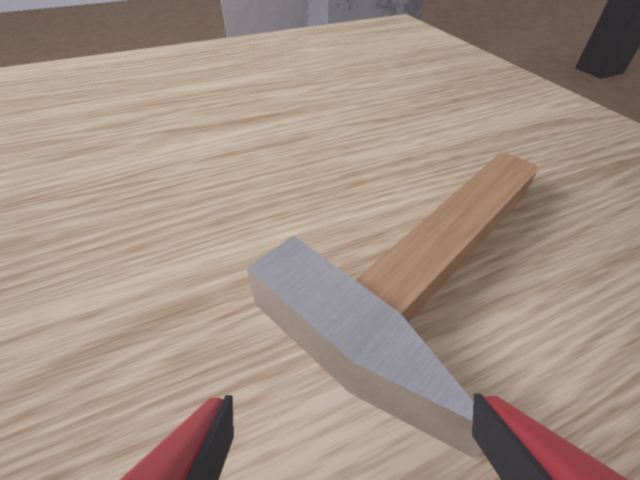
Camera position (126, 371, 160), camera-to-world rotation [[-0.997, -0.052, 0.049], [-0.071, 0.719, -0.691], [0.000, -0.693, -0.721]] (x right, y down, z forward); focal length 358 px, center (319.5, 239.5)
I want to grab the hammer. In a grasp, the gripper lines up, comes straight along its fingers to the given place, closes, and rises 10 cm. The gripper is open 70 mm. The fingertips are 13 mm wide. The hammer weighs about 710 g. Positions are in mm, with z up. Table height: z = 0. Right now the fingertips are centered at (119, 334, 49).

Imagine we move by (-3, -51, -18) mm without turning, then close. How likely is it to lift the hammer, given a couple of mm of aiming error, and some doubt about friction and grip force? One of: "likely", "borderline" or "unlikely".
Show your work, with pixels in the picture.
Open fingertips: (275, 303) and (438, 302)
Their height above the table: 31 mm
Way in: clear.
The fingers overlap it by 7 mm from their tips.
They meet a corner or a slope.
That's too steep for friction to hold.
Answer: unlikely

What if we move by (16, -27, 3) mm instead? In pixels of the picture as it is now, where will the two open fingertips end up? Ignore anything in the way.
(205, 325) and (410, 324)

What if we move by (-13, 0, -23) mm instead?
(282, 441) and (489, 439)
